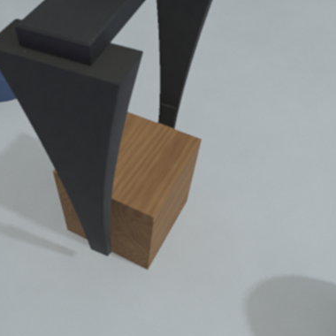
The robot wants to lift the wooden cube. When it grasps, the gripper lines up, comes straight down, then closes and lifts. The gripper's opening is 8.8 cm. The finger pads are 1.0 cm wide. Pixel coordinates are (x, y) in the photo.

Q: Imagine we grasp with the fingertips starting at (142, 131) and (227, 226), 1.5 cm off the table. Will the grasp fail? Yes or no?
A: Yes
